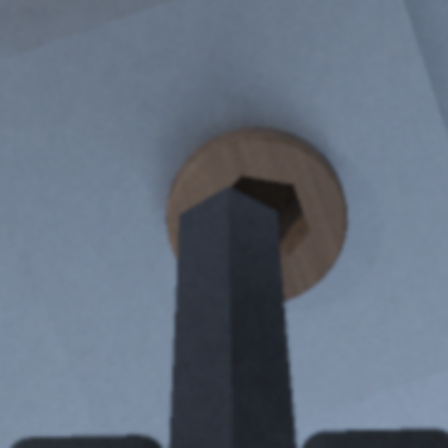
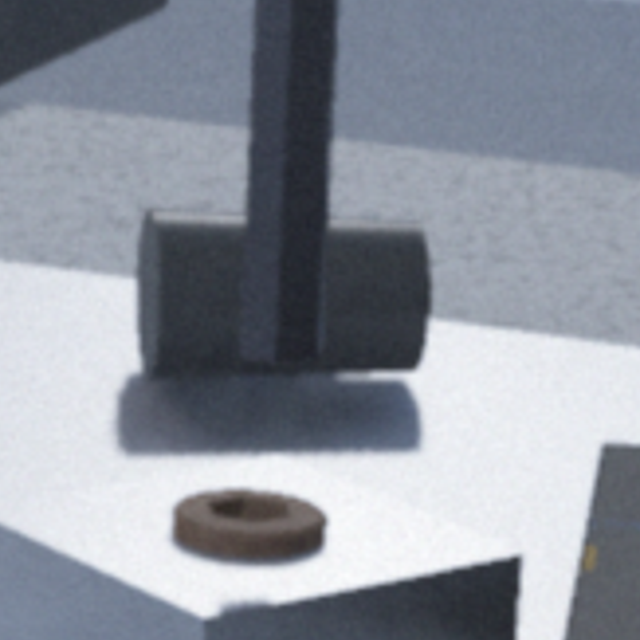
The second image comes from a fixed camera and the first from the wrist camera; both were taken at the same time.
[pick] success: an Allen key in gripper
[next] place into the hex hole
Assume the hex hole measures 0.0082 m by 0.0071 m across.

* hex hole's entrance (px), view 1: (258, 223)
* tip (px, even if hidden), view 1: (228, 237)
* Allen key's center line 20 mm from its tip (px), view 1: (230, 337)
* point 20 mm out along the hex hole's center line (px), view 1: (277, 315)
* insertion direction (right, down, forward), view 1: [-0.06, -0.30, 0.95]
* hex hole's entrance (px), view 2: (250, 509)
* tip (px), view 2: (280, 357)
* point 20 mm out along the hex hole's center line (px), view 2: (261, 291)
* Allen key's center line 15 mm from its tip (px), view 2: (288, 191)
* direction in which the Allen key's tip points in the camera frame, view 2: [-0.02, 0.98, 0.20]
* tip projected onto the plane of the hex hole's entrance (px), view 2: (273, 497)
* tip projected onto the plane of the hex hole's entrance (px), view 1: (219, 182)
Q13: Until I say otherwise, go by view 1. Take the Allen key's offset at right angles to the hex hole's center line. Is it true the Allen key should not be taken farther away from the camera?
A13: No
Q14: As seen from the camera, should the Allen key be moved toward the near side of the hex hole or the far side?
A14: far
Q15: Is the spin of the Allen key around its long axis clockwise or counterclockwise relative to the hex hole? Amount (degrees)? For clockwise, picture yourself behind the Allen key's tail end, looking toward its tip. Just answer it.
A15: 17.8° clockwise
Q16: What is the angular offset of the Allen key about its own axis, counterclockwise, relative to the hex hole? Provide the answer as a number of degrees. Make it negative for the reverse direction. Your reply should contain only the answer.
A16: -17.8
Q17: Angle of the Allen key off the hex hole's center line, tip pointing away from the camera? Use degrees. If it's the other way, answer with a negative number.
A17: 1.1
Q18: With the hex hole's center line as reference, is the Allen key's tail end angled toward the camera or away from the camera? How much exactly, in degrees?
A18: 1.1° toward
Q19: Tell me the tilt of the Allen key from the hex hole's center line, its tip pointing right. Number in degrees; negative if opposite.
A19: 2.6
